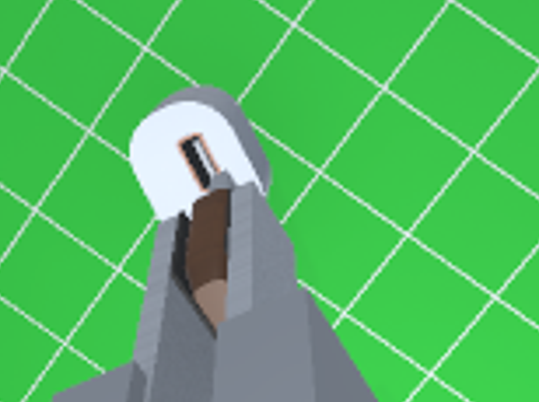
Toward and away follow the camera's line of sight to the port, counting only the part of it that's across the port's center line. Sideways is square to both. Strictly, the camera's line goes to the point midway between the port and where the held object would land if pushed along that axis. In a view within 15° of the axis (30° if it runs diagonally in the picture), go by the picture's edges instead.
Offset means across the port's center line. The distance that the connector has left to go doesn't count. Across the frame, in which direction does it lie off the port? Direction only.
right
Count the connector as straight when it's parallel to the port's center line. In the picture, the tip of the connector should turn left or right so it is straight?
right
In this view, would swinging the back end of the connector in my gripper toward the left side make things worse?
No
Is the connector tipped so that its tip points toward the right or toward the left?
Its tip points toward the left.
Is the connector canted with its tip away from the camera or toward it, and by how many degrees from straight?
Tip toward the camera, 9°
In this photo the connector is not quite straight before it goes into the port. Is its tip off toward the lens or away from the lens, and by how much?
Toward the lens, 9°
